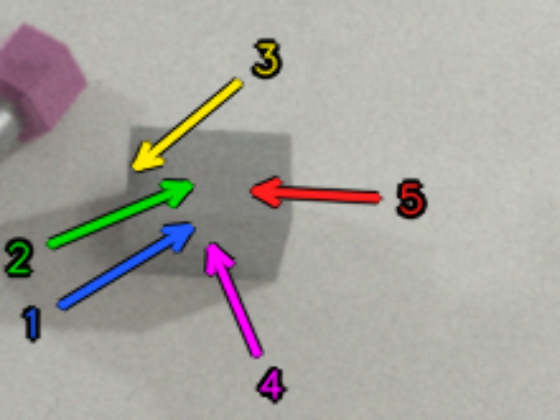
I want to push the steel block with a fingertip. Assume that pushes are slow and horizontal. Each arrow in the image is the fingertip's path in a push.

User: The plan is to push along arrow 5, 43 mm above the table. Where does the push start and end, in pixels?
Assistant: From [376, 197] to [256, 191]

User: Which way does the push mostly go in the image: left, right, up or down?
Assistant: left

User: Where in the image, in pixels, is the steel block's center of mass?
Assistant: [204, 205]

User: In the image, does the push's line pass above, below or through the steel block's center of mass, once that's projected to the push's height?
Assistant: Through it

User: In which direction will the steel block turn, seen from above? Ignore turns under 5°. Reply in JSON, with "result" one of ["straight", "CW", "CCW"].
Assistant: {"result": "straight"}
